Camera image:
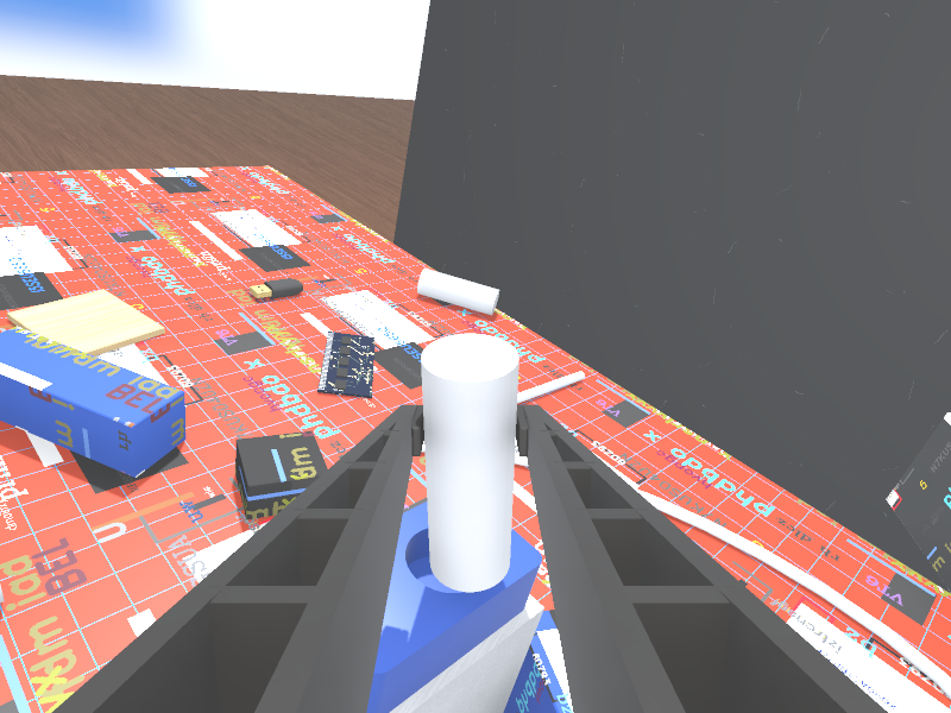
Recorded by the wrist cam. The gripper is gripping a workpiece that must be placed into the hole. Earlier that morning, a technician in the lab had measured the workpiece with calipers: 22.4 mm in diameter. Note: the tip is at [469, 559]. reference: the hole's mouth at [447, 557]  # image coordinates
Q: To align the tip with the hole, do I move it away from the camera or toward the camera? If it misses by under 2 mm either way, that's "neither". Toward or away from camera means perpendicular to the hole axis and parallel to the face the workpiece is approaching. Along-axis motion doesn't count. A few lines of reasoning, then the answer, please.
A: Tip at [469, 559], hole at [447, 557]
Gap along the axis ≈ 6.5 mm
Pushed straight in, it lands at [465, 575]
Its miss has a component of 11.7 px toward the camera
Scale that way ≈ 2.67 px/mm
Offset = 11.7 / 2.67 = 4.4 mm
So: Away
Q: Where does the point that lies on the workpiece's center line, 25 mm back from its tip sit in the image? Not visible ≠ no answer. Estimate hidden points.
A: [469, 491]
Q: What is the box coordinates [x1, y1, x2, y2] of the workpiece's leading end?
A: [430, 530, 509, 591]
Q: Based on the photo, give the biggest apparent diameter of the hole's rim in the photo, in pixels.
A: 85
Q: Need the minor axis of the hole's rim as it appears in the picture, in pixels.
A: 65
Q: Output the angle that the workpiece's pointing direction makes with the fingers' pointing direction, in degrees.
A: 73
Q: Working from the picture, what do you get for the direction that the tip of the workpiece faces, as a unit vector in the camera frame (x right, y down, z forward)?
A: [0.00, 0.86, 0.50]
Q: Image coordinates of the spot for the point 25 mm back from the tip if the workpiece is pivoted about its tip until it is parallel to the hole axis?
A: [489, 493]
